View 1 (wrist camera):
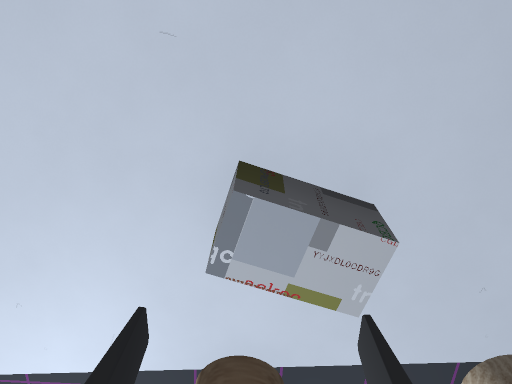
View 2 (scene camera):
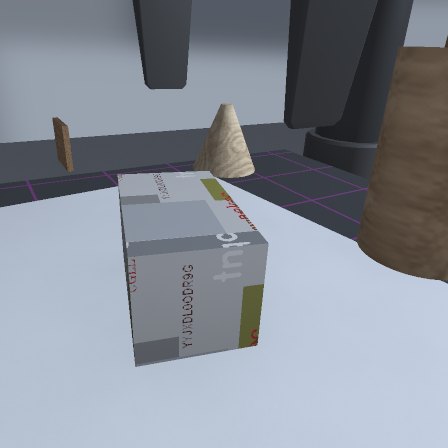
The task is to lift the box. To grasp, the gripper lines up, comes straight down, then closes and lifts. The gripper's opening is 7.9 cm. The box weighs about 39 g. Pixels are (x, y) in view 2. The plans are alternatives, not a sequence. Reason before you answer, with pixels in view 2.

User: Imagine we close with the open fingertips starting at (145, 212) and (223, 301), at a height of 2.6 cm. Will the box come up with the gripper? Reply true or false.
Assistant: Way in: a finger hits the box at (158, 177).
Answer: false

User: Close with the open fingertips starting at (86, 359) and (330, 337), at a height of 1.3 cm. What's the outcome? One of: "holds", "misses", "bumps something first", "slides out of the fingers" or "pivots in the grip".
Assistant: Way in: clear.
The fingers overlap it by 3.0 cm from their tips.
They meet a corner or a slope.
That's too steep for friction to hold.
Answer: slides out of the fingers

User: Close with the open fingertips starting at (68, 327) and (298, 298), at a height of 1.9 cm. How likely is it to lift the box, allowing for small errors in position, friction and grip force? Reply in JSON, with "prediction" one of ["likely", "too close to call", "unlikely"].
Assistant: Way in: clear.
The fingers overlap it by 2.5 cm from their tips.
Width at the pads: 4.4 cm
Once gripped, the pads press on it head-on.
Weight: about 39 g
Center of mass: (179, 250), 3.7 cm horizontally from the middle of where it's gripped
The pads can hold that.
Answer: {"prediction": "likely"}

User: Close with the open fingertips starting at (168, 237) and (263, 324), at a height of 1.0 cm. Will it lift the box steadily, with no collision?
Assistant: Way in: a finger hits the box at (179, 173).
Answer: No.

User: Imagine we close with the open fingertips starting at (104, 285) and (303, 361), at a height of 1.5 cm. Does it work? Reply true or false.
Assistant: Way in: clear.
The fingers overlap it by 2.8 cm from their tips.
They meet a corner or a slope.
That's too steep for friction to hold.
Answer: false

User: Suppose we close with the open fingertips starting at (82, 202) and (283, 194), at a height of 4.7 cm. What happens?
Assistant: Way in: clear.
Between the pads: nothing. They close 0.3 cm short of it.
Answer: The fingers miss it, and close on air.
